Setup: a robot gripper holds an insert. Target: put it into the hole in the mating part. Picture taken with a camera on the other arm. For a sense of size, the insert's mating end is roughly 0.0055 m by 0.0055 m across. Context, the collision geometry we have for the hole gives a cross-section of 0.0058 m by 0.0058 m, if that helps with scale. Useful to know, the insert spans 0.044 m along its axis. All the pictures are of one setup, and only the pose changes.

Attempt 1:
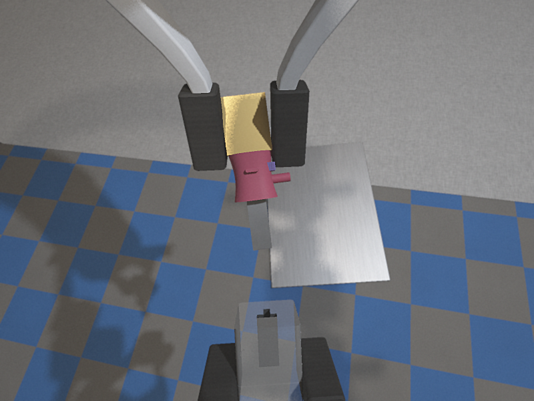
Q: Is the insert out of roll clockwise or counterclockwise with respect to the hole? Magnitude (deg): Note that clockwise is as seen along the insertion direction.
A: 0°
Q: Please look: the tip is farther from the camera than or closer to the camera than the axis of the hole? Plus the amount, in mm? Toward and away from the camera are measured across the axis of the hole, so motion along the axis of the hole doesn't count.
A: farther, 1.3 mm
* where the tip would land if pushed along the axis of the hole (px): (265, 311)

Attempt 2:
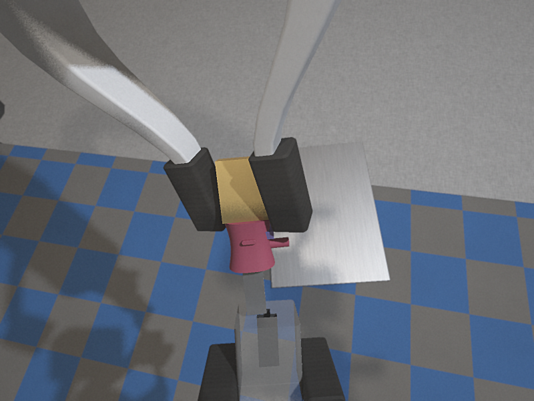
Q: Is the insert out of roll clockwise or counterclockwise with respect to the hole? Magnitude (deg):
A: 0°
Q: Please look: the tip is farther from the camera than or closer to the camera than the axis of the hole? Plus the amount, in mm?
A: closer, 1.2 mm
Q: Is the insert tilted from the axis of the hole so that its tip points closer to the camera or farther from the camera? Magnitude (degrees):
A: farther, 10°
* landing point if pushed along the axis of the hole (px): (257, 315)

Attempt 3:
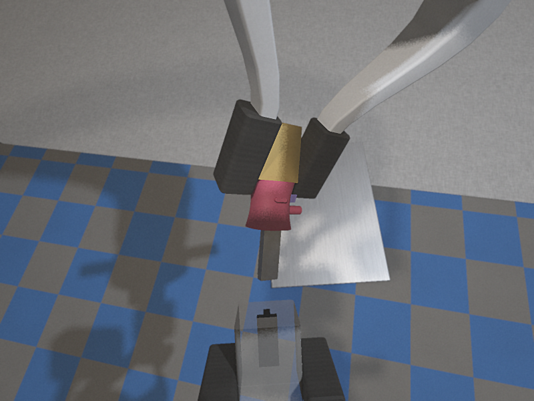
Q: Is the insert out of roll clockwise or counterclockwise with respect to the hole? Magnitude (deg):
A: counterclockwise, 29°
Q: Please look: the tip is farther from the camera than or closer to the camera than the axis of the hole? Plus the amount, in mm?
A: closer, 1.6 mm
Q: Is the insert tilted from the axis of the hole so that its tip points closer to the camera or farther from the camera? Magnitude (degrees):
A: closer, 1°
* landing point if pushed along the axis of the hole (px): (266, 315)
